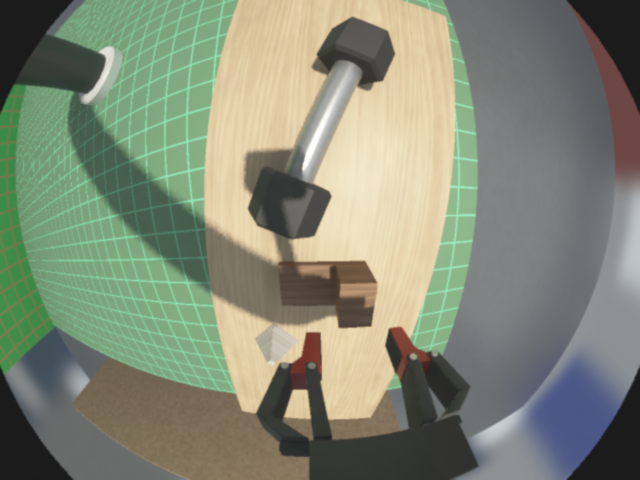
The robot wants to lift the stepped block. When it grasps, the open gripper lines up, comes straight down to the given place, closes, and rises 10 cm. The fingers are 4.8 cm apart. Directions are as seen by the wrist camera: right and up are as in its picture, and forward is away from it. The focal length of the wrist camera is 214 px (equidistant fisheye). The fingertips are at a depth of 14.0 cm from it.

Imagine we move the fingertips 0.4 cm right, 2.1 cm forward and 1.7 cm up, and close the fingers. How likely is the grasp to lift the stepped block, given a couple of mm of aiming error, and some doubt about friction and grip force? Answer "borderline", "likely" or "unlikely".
unlikely

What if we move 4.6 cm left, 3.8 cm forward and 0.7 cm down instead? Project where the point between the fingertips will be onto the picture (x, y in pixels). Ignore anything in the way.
[295, 328]

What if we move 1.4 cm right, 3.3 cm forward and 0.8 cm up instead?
[365, 313]

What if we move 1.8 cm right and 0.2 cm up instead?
[379, 335]

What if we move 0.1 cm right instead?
[355, 339]
